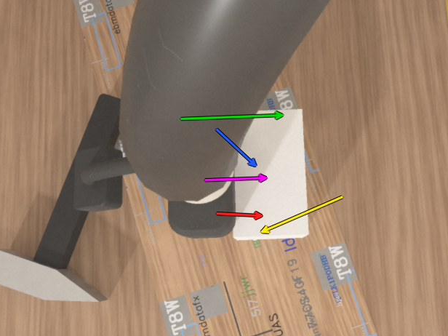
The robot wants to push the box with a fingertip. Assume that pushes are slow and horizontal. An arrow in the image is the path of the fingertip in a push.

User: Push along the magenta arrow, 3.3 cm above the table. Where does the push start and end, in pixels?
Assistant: From (205, 180) to (265, 177)

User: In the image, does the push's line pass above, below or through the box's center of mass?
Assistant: Through it

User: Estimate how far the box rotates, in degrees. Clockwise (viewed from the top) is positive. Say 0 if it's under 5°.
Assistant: 0
